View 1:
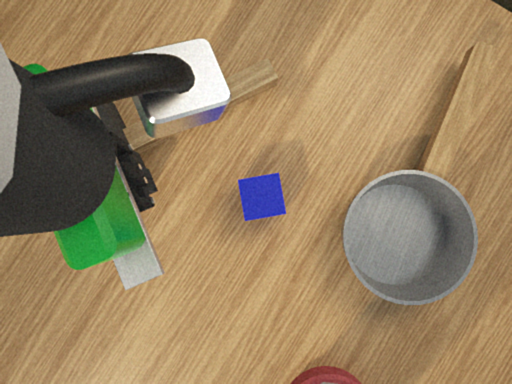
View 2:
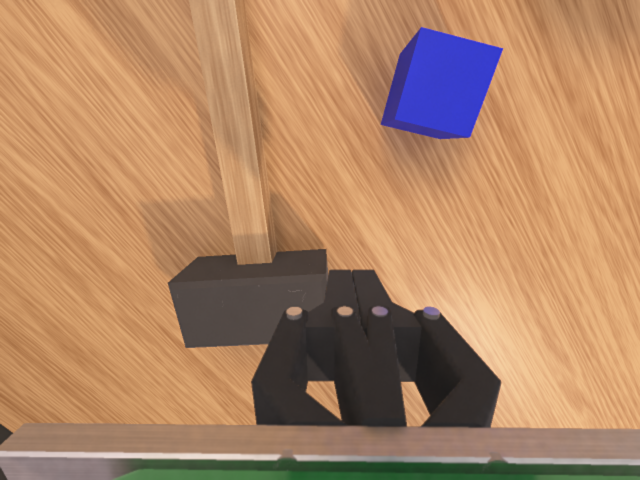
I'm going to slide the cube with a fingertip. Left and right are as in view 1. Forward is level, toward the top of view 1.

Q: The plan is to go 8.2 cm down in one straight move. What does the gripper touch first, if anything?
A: The mallet
